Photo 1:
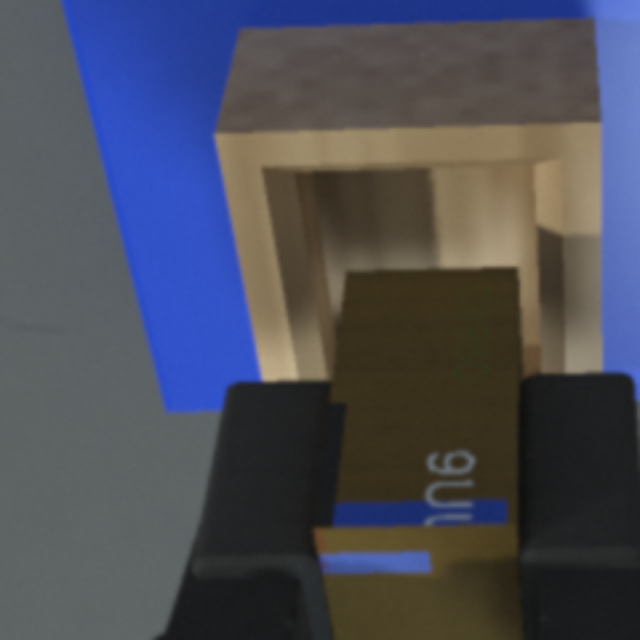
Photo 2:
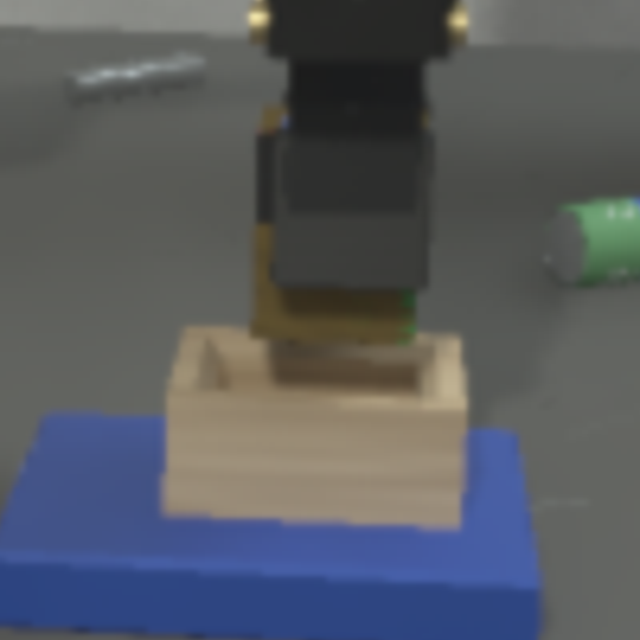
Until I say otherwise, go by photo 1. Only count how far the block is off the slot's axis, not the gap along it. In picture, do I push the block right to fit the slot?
No
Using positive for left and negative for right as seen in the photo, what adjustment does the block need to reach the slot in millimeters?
+1 mm
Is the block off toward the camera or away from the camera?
away from the camera
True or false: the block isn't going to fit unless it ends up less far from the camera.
True
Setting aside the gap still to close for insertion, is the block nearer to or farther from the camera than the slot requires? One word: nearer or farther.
farther
